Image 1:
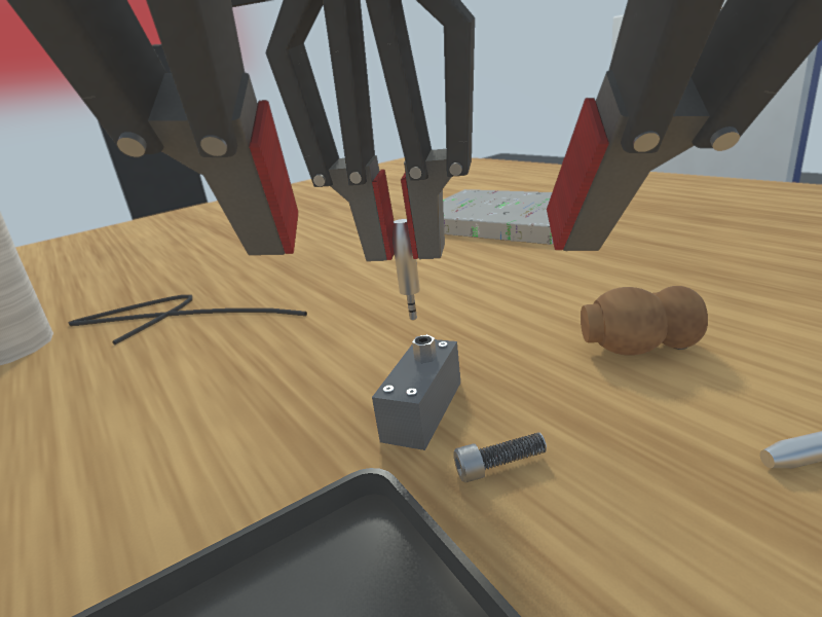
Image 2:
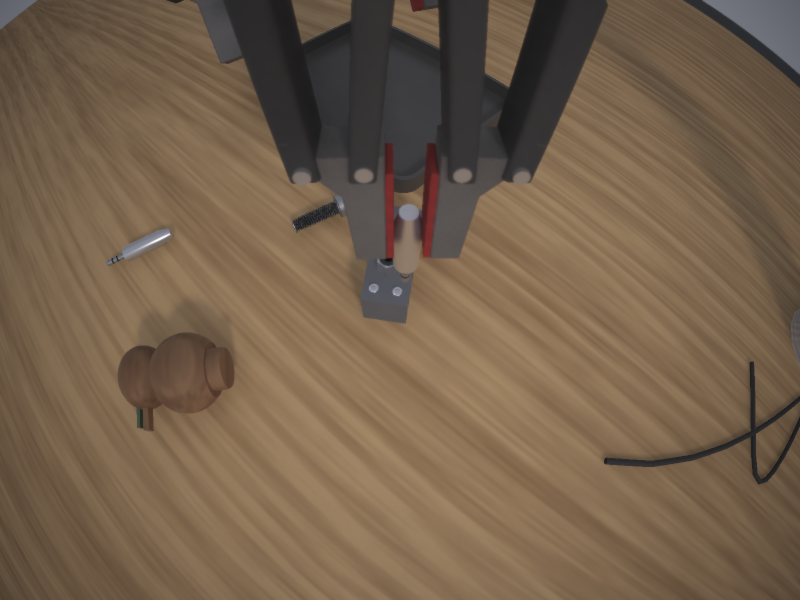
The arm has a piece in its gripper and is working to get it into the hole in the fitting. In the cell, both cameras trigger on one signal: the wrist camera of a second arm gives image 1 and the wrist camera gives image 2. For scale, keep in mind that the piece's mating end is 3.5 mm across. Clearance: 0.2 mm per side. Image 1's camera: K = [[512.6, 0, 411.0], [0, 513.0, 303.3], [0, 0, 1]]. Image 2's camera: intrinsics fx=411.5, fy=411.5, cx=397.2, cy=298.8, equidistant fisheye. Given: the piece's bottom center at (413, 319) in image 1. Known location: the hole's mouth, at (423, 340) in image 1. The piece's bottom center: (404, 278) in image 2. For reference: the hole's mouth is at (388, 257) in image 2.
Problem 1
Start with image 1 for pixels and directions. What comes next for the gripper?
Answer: Move the piece 3.2 mm right and 13.2 mm closer to the camera. Then push it straight in.
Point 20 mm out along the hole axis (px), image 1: (418, 298)
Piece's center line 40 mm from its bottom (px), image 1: (402, 234)
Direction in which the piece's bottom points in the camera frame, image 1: [0.12, 0.90, 0.41]
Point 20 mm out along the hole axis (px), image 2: (387, 232)
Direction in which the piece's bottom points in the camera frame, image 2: [-0.01, 0.39, 0.92]
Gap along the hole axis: 4.3 mm
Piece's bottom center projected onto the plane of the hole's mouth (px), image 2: (404, 283)
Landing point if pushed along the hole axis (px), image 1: (414, 327)
